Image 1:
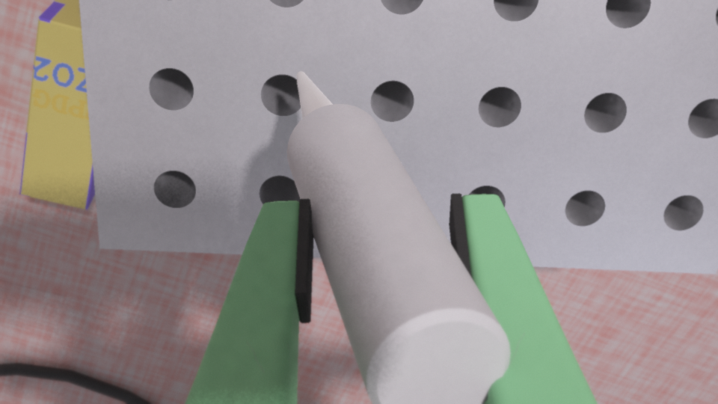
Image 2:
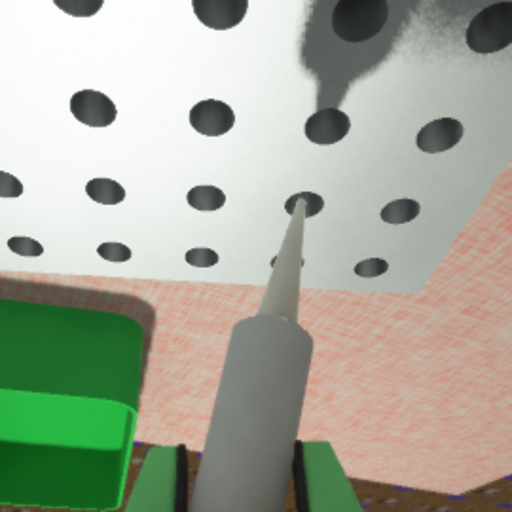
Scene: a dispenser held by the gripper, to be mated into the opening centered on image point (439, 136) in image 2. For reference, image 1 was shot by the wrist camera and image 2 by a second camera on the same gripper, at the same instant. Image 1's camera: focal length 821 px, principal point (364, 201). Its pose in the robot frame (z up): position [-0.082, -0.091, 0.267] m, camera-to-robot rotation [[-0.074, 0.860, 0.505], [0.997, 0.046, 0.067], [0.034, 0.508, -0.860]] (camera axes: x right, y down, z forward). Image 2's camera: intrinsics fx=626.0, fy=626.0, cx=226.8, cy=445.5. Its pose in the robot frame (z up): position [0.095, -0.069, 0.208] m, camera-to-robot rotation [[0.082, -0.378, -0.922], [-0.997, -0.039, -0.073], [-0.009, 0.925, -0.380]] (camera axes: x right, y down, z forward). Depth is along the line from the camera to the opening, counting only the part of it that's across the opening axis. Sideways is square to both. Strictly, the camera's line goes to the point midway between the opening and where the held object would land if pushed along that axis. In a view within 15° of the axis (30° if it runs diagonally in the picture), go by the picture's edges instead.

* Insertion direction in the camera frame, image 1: [-0.04, -0.44, 0.89]
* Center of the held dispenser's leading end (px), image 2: (301, 201)
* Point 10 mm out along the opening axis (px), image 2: (443, 172)
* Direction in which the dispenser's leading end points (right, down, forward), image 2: [0.21, -0.91, 0.36]

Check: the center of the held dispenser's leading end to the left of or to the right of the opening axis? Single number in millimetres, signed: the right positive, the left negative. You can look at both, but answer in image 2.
-31.1

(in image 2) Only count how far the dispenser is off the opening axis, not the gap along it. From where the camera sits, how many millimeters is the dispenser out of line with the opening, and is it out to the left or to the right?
31.1 mm, to the left
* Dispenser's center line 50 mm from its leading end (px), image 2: (260, 394)
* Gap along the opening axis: 12.7 mm
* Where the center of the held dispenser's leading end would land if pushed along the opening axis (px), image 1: (302, 58)
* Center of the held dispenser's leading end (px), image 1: (300, 75)

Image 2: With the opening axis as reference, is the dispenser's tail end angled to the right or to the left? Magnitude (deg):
Left, 10 degrees

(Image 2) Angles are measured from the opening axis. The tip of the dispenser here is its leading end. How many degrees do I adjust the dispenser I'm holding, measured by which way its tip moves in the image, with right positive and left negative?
-10°
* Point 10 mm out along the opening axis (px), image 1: (163, 104)
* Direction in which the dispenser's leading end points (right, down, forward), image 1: [-0.23, -0.48, 0.85]
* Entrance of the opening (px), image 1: (171, 89)
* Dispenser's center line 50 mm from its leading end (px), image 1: (351, 182)

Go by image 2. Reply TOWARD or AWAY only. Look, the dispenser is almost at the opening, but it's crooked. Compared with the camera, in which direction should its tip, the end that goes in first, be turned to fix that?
TOWARD

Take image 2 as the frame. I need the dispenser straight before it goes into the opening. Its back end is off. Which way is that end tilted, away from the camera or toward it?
Toward the camera.
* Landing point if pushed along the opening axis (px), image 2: (300, 156)
